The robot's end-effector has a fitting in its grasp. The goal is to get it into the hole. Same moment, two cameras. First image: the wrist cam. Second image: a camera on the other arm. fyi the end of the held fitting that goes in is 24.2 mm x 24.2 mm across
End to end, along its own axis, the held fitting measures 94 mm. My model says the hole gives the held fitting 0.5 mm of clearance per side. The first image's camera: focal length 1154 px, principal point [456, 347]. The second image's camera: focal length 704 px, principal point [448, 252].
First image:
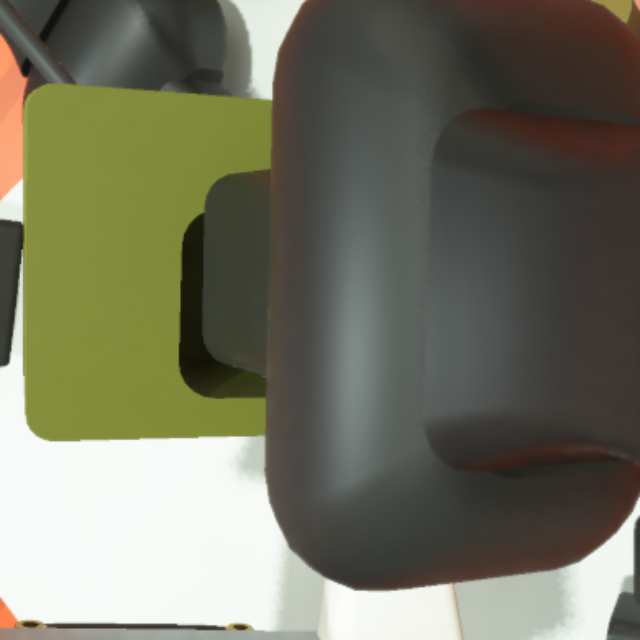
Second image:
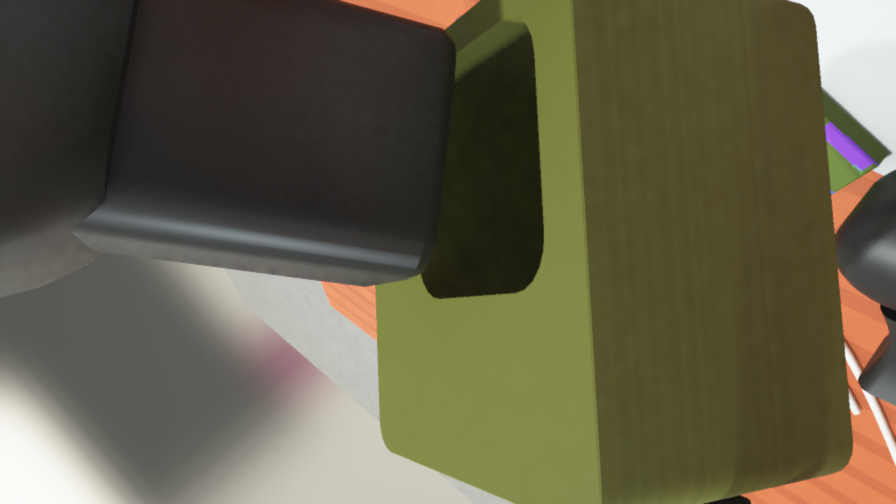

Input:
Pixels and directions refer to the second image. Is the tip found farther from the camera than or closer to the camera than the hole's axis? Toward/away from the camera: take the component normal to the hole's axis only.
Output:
farther

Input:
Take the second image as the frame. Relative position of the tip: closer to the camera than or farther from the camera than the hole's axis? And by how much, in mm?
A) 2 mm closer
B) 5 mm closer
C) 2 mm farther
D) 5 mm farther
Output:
D

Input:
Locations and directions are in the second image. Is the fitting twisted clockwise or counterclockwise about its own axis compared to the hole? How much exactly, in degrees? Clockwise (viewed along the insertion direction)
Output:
0.6° clockwise

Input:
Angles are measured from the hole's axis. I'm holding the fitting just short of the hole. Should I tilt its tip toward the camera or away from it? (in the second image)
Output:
Away from the camera.

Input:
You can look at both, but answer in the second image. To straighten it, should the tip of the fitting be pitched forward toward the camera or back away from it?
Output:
The tip should be pitched back away from the camera.

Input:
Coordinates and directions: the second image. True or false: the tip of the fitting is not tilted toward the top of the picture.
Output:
True
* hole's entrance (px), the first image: [276, 305]
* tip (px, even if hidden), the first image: [291, 271]
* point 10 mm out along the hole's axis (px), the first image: [293, 318]
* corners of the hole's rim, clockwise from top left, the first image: [182, 206], [372, 214], [362, 396], [177, 399]
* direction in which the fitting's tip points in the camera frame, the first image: [-0.50, -0.09, 0.86]
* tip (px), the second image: [408, 170]
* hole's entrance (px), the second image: [467, 170]
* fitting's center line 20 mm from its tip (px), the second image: [208, 131]
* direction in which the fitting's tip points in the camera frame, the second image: [0.93, 0.15, 0.34]
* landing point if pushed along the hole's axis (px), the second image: [444, 172]
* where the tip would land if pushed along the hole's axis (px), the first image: [284, 267]
